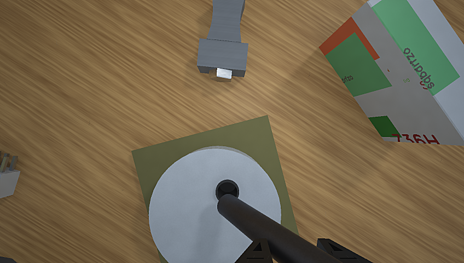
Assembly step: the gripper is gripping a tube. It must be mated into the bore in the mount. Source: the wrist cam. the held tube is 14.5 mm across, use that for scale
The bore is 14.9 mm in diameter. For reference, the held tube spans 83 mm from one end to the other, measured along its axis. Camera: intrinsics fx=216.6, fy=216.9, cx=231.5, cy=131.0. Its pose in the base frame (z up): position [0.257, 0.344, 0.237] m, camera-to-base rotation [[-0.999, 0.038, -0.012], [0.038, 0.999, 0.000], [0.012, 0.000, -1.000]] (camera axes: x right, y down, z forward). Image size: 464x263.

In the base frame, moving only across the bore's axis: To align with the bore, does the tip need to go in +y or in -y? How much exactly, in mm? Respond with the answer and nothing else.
4.3 mm -y
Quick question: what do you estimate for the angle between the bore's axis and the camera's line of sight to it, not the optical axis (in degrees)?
16
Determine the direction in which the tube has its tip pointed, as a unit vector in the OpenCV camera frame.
[-0.50, -0.06, 0.86]
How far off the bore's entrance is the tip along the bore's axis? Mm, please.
Can't tell exactly from this far: probably 0 to 17 mm. A closer look would settle it.
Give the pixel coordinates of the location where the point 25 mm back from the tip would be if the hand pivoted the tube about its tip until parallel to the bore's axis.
[226, 219]
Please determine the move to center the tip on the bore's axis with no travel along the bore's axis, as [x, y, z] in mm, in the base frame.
[-0.3, -4.3, 0.0]
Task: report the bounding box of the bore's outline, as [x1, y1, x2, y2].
[217, 182, 237, 202]
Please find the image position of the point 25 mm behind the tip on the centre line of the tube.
[248, 219]
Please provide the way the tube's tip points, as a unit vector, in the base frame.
[0.49, -0.08, -0.87]
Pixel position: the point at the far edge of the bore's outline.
[226, 202]
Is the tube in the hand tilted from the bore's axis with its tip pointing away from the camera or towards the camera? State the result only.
towards
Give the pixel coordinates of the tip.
[226, 204]
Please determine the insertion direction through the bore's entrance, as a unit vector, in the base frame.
[0.00, 0.00, -1.00]
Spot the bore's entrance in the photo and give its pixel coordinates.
[227, 192]
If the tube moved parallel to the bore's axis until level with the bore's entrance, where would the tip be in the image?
[227, 198]
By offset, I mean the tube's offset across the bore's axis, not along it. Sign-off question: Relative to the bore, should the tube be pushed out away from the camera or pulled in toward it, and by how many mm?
In toward the camera, 4.3 mm
